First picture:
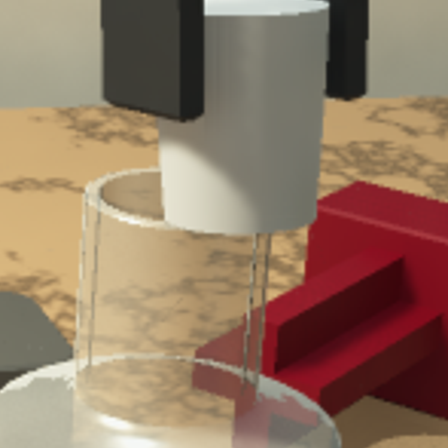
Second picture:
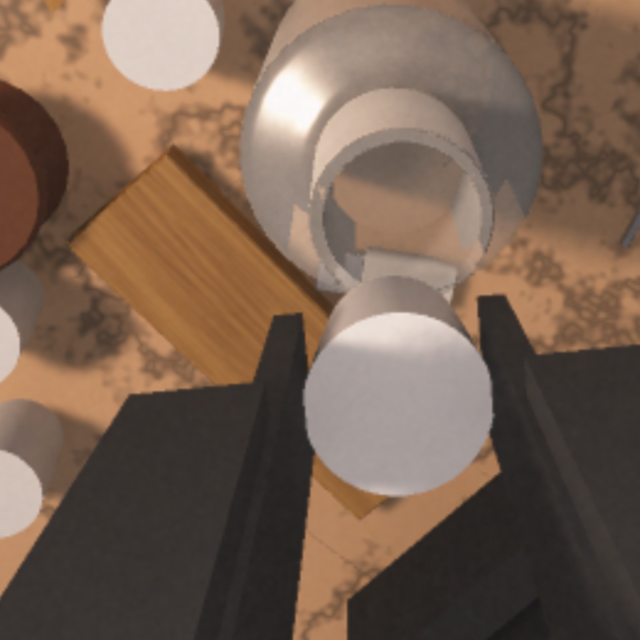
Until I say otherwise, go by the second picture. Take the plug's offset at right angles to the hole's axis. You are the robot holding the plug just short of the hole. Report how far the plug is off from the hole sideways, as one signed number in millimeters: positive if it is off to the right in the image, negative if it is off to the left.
-3.8 mm

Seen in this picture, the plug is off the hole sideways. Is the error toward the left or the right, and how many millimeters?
Toward the left, 3.8 mm

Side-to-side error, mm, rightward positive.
-3.8 mm

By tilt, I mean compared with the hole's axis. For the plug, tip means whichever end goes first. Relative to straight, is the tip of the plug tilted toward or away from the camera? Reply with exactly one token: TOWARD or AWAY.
AWAY

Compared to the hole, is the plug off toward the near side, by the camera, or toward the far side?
Toward the far side, 20.1 mm.
